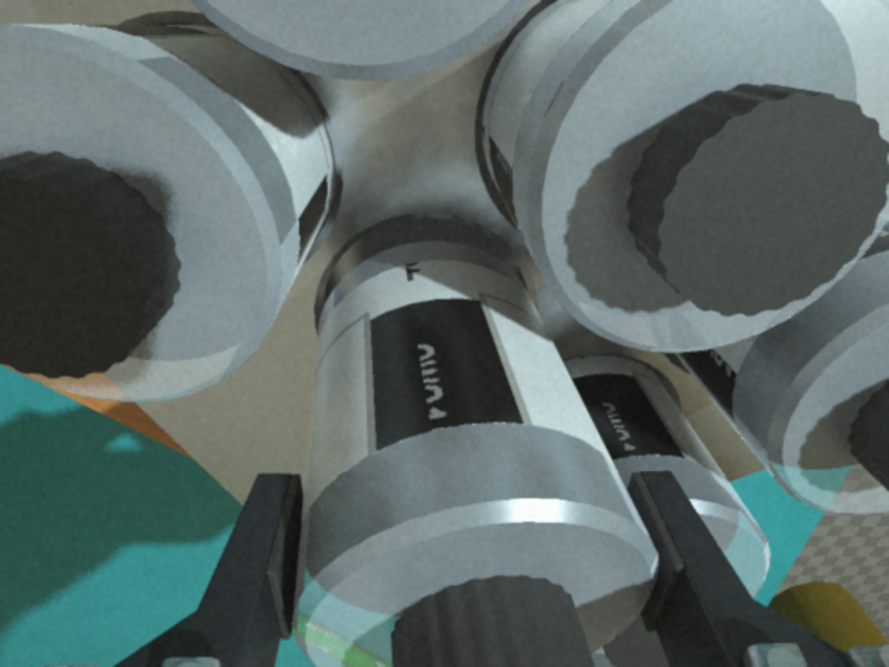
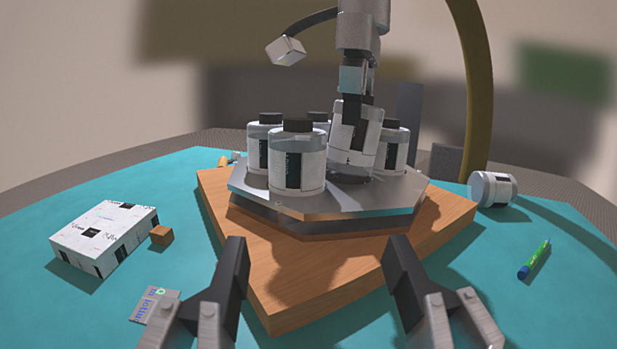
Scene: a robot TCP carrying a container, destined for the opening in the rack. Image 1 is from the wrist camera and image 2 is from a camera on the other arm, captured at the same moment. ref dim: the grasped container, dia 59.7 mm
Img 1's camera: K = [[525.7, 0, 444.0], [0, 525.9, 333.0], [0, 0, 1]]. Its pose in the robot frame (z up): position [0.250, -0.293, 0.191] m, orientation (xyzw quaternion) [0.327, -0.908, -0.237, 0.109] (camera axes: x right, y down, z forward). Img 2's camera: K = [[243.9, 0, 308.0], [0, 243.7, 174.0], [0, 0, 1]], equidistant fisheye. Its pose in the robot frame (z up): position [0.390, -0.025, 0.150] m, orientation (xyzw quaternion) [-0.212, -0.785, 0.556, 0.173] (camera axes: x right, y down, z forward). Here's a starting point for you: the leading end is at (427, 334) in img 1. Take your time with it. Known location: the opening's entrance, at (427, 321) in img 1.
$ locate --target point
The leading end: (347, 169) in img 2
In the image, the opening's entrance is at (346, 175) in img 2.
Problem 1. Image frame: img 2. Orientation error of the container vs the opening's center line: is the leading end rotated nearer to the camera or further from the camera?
Nearer
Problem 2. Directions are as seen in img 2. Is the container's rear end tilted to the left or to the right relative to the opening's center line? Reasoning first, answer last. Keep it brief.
Leading end at (347, 169)
30 mm back along its center line: (352, 144)
If it were straight, that would be at (349, 144)
The difference has a component of 3.2 px to the right
At about 0.84 px/mm, that's 3.2 / 0.84 = 3.8 mm
Its rear end leans asin(3.8 / 30) = 7° that way, so its leading end points to the left
So: Right
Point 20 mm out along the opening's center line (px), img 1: (428, 359)
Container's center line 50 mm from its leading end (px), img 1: (455, 479)
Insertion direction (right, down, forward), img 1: [-0.04, -0.50, 0.86]
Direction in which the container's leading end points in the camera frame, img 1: [-0.14, -0.59, 0.79]
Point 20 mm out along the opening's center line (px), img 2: (348, 159)
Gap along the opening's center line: 7.8 mm
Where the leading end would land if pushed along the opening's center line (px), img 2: (346, 175)
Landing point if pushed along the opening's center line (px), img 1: (427, 321)
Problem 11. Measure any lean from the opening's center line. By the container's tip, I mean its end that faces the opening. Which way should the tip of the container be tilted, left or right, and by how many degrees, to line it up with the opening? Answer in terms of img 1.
Right, 5 degrees
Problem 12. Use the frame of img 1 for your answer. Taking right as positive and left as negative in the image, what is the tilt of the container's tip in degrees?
-5°
